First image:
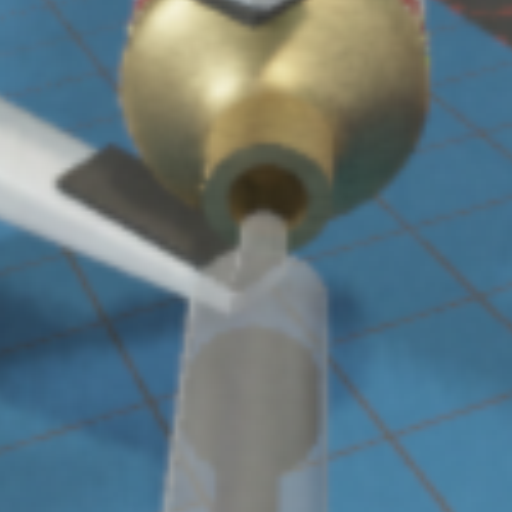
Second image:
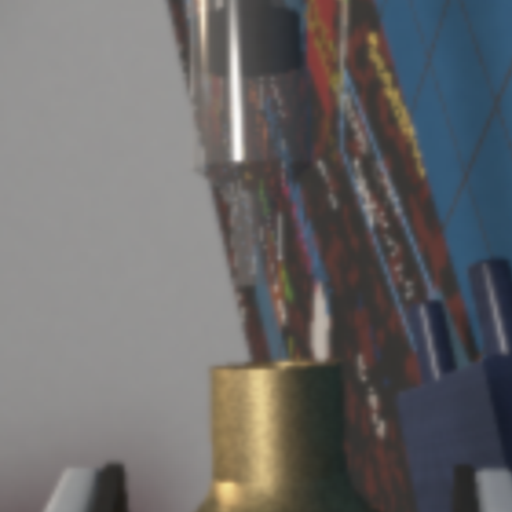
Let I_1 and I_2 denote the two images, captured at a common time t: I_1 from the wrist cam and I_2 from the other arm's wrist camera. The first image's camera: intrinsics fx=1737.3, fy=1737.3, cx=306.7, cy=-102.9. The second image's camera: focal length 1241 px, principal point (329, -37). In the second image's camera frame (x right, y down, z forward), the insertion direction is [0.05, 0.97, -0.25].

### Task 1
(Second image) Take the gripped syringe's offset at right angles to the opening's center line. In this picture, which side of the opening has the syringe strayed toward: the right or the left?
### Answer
It has strayed toward the left.

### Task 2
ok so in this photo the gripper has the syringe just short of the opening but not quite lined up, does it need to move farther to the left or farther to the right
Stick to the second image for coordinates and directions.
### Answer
farther to the right

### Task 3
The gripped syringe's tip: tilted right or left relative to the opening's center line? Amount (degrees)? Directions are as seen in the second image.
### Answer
0 degrees
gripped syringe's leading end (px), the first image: (264, 230)
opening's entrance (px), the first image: (268, 200)
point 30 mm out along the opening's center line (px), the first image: (256, 375)
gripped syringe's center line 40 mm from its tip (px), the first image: (246, 500)
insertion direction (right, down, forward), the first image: [0.02, -0.39, 0.92]
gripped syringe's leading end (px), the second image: (257, 285)
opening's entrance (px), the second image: (275, 364)
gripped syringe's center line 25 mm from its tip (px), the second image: (249, 63)
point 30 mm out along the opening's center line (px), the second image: (265, 92)
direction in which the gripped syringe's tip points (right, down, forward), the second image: [0.05, 0.97, -0.25]
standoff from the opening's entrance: 8 mm
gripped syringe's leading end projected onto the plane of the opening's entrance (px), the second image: (259, 365)
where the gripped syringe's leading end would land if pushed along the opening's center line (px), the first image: (267, 186)
